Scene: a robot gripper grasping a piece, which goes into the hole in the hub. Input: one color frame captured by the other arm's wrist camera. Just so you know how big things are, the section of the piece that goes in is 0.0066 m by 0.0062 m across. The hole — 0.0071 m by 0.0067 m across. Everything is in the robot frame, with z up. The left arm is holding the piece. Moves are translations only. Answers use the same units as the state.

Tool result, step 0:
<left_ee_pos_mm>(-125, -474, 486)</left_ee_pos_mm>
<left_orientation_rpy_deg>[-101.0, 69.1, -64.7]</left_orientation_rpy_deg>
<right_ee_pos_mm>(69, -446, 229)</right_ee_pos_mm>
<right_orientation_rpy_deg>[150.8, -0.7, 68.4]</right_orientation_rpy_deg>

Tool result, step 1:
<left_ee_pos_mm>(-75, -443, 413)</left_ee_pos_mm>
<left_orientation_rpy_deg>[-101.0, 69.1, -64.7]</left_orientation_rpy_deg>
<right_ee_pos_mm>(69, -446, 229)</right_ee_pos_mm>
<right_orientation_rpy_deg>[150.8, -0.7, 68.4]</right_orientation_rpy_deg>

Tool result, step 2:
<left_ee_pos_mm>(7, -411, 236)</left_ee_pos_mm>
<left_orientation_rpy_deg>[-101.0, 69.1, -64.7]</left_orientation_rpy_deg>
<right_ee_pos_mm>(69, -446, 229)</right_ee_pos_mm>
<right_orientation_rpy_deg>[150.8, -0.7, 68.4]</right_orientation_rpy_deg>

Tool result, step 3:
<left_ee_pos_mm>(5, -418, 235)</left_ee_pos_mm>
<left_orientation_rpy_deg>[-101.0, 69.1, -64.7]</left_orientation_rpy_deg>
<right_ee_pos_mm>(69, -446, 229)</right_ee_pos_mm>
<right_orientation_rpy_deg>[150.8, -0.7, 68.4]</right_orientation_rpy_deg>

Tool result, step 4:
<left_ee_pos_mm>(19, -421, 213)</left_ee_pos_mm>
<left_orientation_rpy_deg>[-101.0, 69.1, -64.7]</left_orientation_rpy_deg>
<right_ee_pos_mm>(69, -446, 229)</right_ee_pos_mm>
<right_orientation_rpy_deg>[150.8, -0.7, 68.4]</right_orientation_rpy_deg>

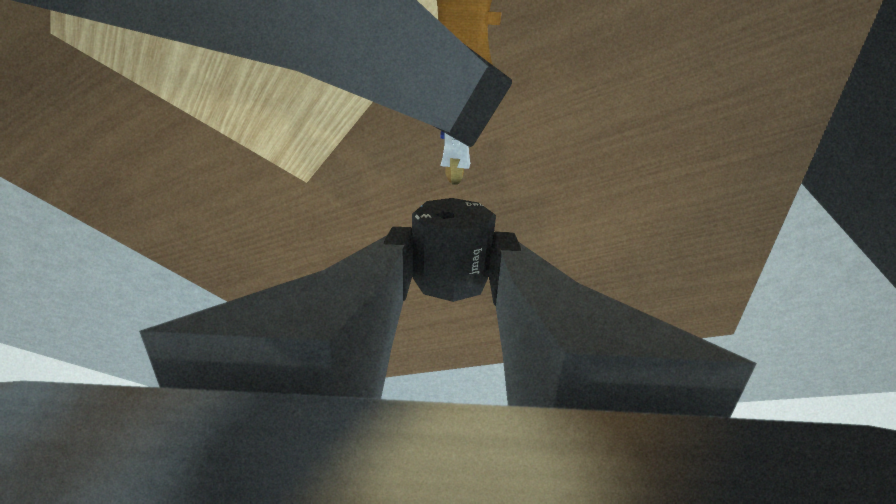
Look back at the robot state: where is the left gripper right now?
(19, -421, 213)
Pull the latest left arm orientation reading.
[-101.0, 69.1, -64.7]
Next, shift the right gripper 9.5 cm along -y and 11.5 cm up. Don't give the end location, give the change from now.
(0, -95, 115)
